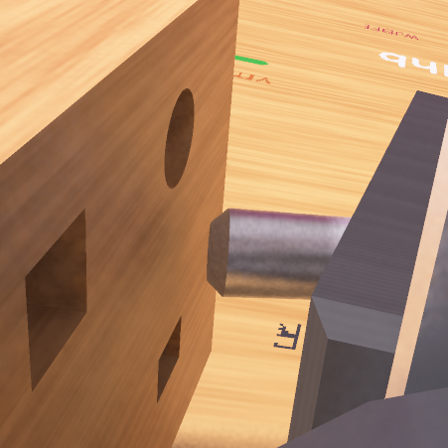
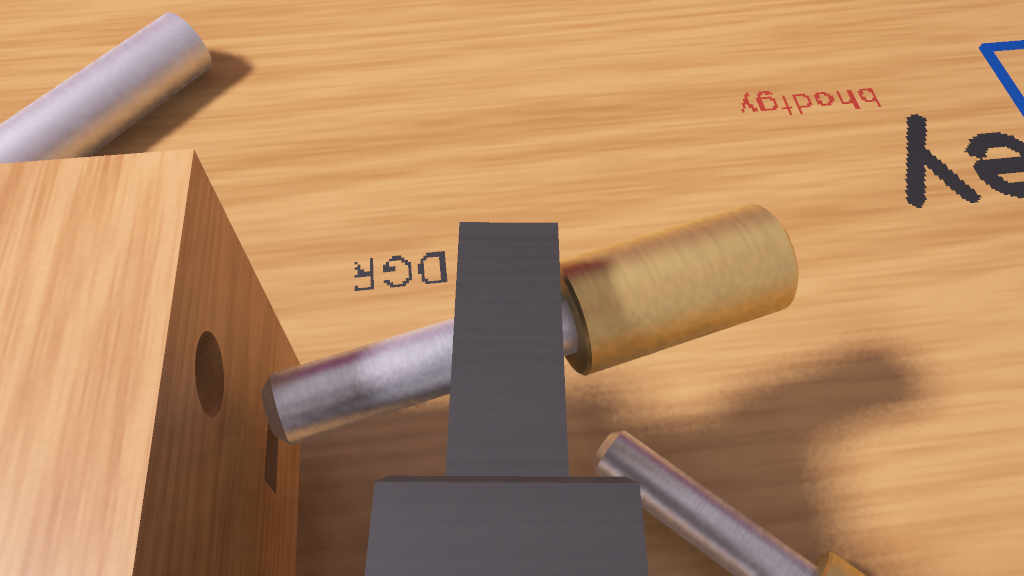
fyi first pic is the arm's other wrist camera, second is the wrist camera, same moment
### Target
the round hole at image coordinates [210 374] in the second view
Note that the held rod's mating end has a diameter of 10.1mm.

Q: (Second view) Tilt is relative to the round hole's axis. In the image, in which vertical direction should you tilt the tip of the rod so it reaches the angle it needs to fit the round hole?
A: Up

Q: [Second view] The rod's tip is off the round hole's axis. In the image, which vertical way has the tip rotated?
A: Down

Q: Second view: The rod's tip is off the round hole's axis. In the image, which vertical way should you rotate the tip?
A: Up

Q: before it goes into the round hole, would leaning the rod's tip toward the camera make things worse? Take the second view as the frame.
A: yes

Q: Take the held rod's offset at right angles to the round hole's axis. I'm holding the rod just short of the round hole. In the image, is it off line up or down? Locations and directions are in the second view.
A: down

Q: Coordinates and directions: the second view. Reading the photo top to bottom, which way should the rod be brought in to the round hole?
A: Toward the top

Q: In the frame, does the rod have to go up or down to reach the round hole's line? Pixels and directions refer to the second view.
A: It has to go up in the frame.

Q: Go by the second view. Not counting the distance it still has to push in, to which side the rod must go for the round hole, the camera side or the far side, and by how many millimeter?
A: To the camera side, 11.9 mm.

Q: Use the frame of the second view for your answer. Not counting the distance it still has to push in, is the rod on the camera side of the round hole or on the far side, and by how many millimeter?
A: On the far side, 11.9 mm.

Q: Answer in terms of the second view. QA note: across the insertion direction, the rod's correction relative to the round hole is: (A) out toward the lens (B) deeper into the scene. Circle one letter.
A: A
